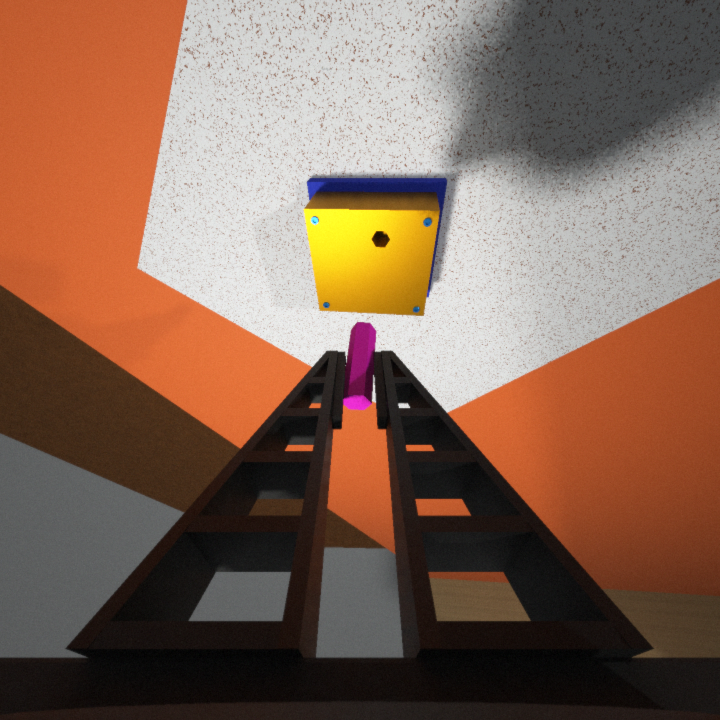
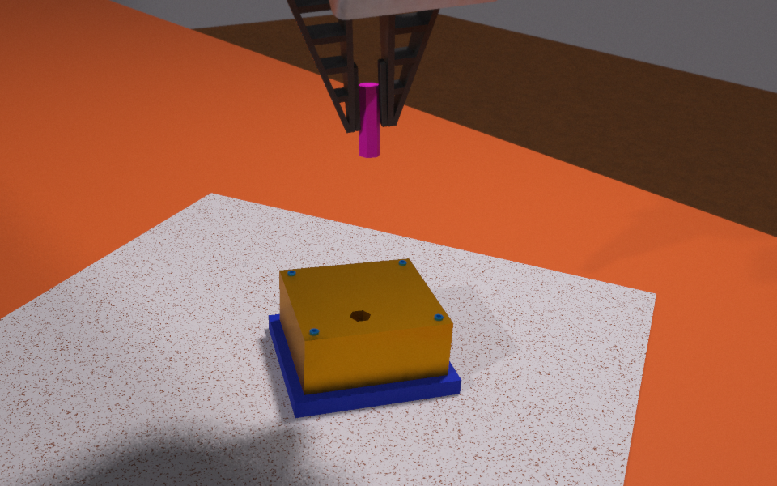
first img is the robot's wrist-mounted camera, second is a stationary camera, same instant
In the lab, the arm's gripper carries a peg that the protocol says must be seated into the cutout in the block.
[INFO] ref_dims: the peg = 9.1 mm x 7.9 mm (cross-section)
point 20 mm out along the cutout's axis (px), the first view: [377, 256]
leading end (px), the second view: [369, 155]
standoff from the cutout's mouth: 8.2 cm
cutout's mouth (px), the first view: [380, 239]
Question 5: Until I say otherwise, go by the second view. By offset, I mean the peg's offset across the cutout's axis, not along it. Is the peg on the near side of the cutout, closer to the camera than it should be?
Yes
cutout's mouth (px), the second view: [360, 315]
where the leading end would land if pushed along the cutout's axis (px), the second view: [361, 319]
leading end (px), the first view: [363, 330]
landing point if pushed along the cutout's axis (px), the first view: [380, 234]
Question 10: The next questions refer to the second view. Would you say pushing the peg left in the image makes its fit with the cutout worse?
No
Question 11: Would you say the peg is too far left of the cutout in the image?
No
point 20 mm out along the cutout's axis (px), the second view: [362, 278]
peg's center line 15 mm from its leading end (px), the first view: [360, 363]
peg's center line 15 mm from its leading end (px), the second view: [369, 120]
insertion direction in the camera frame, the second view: [-0.06, 0.90, 0.44]
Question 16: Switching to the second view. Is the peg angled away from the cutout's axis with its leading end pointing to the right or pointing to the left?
right
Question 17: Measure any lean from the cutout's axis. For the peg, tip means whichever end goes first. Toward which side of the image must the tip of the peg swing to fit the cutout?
Left
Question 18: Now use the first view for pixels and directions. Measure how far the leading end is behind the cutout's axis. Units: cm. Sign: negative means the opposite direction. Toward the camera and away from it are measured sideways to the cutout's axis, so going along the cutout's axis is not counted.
-0.3
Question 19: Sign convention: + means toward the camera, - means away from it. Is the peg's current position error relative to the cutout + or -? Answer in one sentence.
The error is +.
